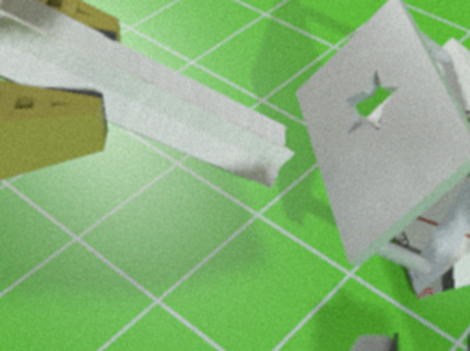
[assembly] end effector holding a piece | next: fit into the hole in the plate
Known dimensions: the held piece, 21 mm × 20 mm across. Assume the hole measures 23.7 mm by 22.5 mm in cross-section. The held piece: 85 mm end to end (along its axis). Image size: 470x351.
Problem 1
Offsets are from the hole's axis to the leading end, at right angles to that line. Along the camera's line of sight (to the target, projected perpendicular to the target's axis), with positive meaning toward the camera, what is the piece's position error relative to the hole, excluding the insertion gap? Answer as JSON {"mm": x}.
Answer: {"mm": -14.6}
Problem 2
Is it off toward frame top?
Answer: No
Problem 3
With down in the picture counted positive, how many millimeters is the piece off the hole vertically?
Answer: 29.7 mm
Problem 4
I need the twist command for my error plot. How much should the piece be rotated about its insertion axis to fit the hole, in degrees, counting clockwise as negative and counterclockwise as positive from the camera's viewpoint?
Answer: 16°
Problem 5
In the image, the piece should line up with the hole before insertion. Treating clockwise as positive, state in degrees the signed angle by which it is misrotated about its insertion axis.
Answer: +16°
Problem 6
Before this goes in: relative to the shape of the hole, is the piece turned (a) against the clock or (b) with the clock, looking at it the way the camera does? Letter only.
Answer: b
